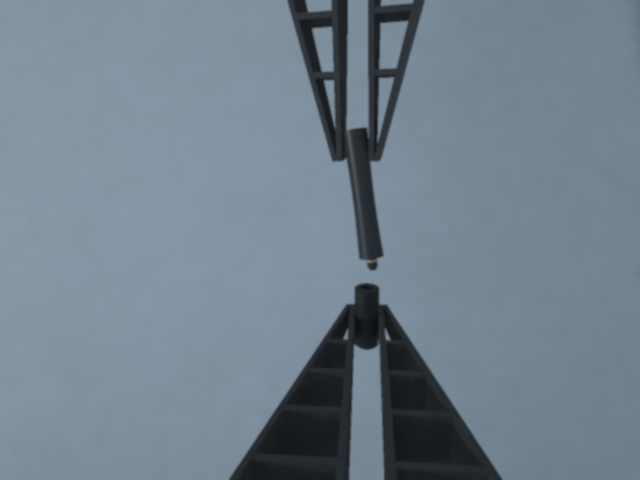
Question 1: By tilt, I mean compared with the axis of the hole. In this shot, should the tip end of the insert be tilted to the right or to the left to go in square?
It should be tilted to the left.
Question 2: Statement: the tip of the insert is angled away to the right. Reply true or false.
true
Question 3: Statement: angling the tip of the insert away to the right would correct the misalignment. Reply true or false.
false
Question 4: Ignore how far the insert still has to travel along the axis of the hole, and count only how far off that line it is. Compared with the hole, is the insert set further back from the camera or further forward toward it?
Further forward
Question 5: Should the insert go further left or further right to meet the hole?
left
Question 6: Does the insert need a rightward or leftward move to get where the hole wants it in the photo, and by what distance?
Leftward, 2.1 mm
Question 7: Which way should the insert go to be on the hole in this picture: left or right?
left
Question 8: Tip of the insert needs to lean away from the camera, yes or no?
Yes
